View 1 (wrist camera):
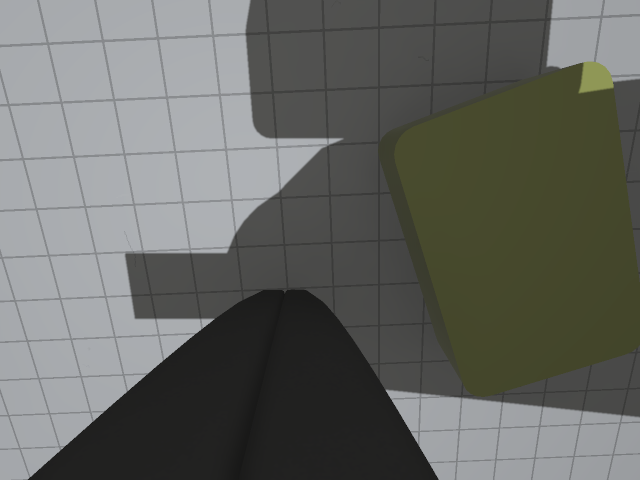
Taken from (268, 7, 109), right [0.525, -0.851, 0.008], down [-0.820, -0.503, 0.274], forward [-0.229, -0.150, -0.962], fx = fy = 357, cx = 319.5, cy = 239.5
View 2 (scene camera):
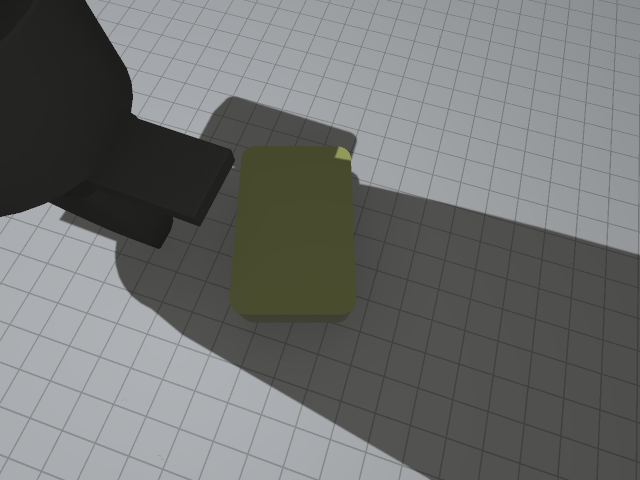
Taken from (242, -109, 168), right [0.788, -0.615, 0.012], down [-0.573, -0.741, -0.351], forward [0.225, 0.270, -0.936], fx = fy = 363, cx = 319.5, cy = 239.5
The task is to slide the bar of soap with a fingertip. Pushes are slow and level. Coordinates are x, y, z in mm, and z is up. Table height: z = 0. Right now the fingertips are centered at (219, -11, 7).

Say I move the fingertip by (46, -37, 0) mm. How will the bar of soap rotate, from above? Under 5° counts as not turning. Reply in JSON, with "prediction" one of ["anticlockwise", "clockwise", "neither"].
{"prediction": "neither"}
